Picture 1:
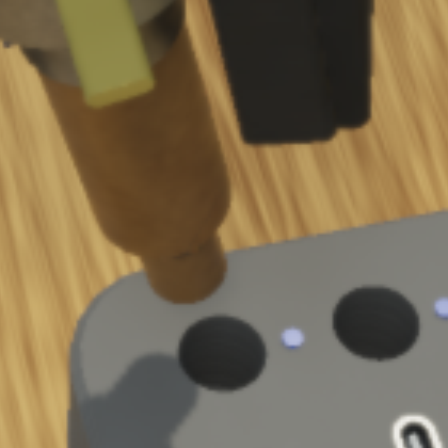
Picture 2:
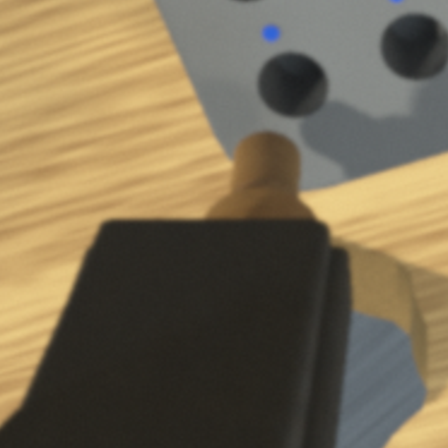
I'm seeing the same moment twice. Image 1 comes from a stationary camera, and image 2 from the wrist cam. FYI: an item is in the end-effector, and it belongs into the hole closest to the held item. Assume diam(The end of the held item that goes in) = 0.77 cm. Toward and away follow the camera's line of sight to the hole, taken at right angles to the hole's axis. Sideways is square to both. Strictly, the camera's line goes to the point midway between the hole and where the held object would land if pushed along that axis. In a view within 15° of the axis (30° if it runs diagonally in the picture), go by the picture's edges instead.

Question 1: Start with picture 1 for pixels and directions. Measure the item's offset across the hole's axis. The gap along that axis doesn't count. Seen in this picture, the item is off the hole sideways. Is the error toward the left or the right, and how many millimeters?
Toward the left, 4.2 mm
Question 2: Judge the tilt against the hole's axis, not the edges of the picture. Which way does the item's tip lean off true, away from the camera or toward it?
Away
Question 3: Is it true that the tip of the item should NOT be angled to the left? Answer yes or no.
no
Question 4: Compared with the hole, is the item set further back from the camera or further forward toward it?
Further back
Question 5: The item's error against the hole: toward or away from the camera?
Away
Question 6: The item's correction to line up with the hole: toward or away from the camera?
Toward
